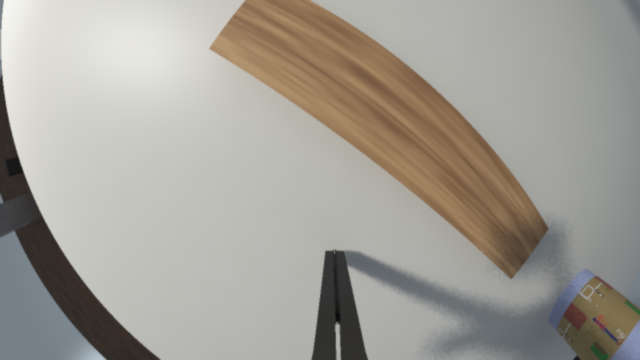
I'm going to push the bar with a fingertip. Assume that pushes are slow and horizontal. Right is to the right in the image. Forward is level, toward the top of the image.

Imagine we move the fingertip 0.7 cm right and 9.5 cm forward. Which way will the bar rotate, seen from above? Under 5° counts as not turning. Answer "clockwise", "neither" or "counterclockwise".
clockwise
